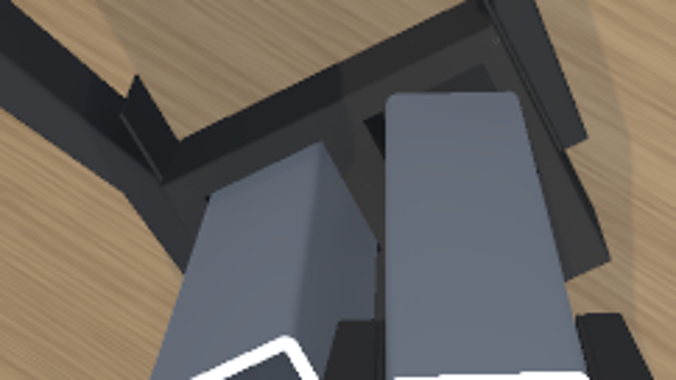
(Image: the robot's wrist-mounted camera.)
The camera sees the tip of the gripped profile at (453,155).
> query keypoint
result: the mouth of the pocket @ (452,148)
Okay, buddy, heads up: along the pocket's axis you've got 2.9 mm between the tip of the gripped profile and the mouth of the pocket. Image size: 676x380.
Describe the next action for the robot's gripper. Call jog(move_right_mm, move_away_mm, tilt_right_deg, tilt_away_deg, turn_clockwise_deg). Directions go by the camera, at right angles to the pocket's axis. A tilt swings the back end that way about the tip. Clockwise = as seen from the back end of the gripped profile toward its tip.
jog(0.0, 0.0, 0, -2, -25)
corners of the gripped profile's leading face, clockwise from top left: (385,94), (518,91), (518,213), (389,217)
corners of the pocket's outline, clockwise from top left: (362,120), (483,62), (540,175), (422,231)
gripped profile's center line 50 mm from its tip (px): (470,301)
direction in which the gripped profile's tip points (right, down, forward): [-0.05, -0.33, 0.94]
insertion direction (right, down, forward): [-0.05, -0.30, 0.95]
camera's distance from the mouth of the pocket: 23.5 cm
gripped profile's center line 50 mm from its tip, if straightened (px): (466,290)
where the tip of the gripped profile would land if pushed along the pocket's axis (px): (452,148)
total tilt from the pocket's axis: 1.7°
